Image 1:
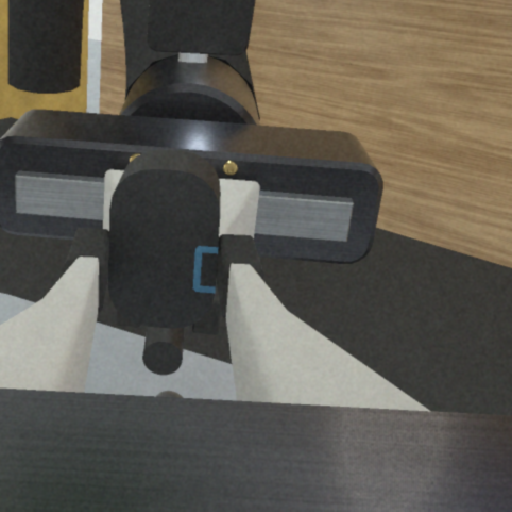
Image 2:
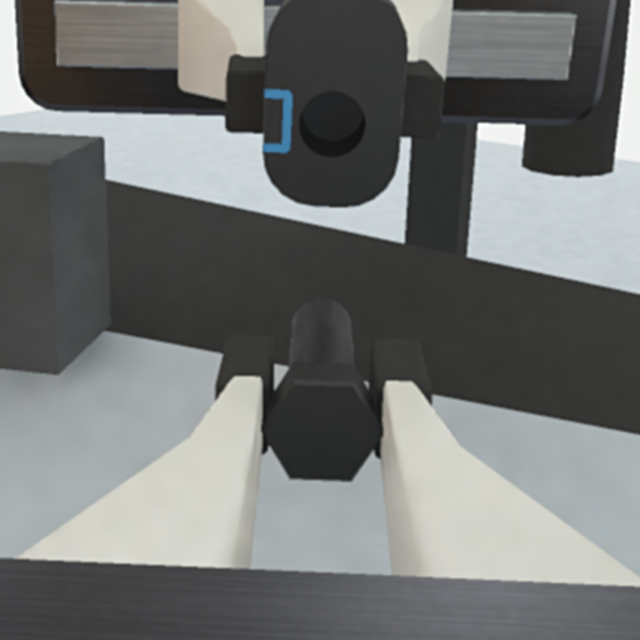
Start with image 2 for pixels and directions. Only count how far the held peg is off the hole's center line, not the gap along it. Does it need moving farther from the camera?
No.

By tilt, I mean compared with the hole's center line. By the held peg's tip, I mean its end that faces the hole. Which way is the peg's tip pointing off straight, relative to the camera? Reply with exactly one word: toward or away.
away

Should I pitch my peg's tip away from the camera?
No.
